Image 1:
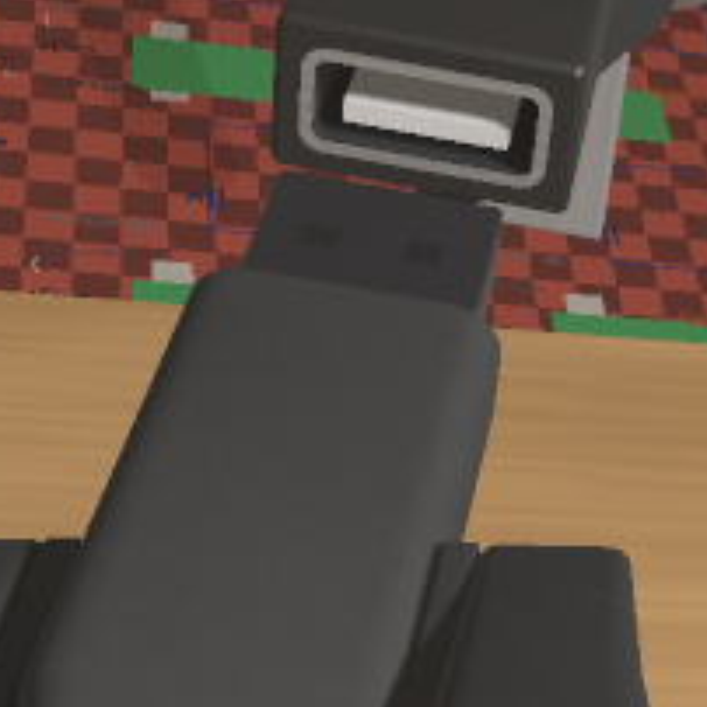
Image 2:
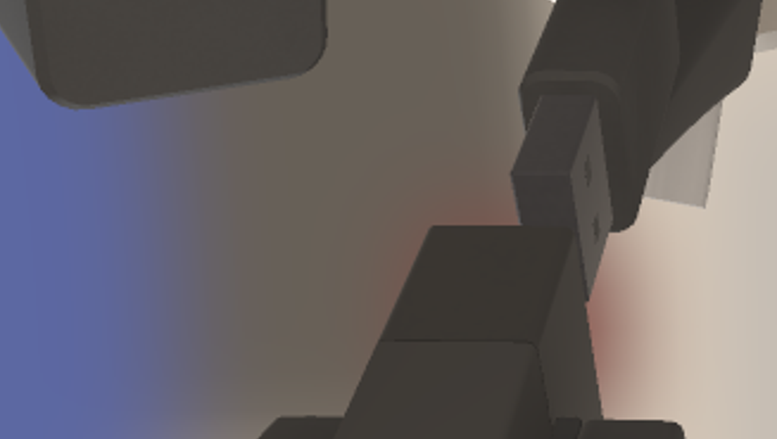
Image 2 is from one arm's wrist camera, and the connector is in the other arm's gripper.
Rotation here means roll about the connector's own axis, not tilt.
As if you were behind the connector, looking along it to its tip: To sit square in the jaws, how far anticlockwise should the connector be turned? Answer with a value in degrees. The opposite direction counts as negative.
12
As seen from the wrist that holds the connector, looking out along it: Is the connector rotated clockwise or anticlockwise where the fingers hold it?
clockwise
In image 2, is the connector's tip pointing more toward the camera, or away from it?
toward
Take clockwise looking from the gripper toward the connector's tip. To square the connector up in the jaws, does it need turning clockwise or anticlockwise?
anticlockwise
